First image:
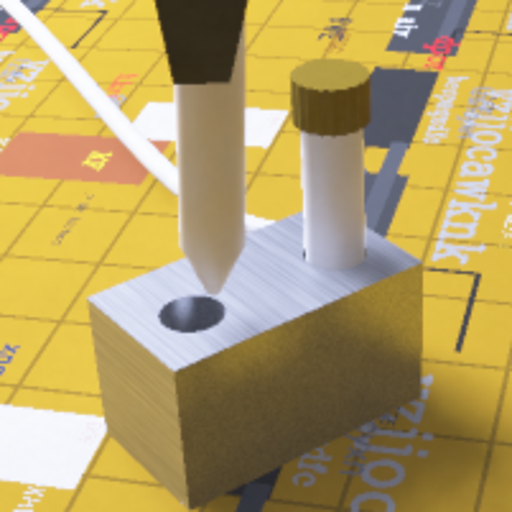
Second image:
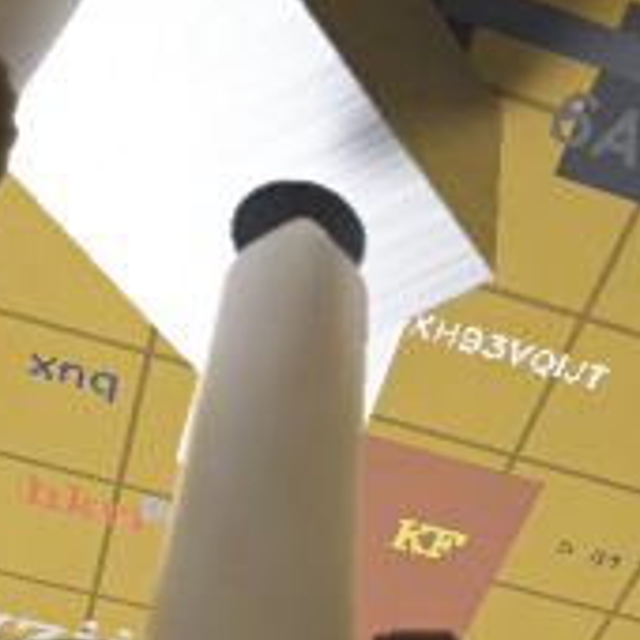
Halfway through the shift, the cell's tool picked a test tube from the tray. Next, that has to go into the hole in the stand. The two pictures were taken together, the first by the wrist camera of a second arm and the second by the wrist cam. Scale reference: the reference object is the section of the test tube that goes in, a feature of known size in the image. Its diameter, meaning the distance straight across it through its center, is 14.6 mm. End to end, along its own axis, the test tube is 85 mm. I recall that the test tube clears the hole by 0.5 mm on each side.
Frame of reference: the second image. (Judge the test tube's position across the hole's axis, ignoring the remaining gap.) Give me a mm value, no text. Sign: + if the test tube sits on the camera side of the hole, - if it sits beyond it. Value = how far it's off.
5.7
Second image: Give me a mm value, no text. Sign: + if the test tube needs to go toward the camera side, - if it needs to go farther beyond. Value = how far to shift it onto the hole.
-5.7
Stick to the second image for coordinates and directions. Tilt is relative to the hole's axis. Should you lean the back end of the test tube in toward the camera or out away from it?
away
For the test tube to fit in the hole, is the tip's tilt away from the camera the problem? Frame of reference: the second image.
Yes
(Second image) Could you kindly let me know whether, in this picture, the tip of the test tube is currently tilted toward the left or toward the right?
The tip is tilted toward the left.
